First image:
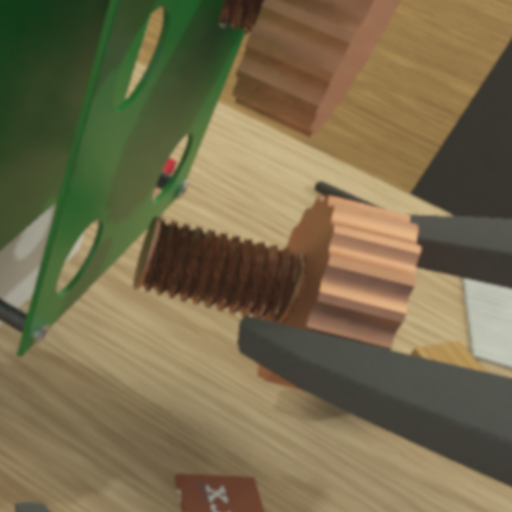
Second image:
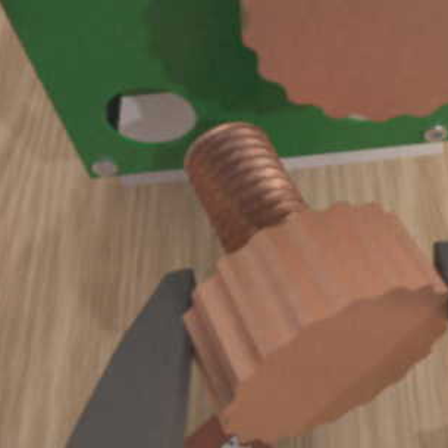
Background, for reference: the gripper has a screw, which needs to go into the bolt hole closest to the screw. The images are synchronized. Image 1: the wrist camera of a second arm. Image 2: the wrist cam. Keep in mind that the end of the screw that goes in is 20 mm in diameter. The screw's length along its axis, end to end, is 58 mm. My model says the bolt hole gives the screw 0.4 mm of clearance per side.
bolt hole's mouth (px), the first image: [80, 258]
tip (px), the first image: [143, 252]
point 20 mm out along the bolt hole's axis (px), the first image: [150, 297]
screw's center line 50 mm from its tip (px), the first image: [336, 301]
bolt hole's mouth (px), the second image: [149, 118]
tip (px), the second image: [224, 152]
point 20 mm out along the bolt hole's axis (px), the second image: [145, 189]
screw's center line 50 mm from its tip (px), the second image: [324, 332]
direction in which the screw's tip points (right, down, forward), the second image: [-0.46, -0.70, 0.55]
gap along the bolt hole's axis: 10 mm
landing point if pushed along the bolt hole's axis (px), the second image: [223, 118]
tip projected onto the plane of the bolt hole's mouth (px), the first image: [110, 234]
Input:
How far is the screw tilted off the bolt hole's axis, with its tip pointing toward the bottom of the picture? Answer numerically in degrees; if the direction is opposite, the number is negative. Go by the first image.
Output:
+14
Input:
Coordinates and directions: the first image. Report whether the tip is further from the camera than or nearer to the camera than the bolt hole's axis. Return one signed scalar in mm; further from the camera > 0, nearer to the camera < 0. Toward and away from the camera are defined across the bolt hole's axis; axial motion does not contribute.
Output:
+14
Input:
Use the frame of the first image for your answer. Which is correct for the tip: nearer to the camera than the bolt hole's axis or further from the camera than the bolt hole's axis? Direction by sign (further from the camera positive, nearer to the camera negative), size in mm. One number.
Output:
+14
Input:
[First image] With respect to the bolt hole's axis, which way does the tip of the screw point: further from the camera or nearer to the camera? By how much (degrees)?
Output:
nearer, 17°
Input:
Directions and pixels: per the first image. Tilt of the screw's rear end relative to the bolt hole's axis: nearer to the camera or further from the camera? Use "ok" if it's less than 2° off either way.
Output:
further
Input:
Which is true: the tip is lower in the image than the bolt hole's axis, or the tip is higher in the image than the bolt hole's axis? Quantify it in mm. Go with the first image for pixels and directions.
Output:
higher, 9 mm
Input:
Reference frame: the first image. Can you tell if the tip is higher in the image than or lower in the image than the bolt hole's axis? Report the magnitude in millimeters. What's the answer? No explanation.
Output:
higher, 9 mm
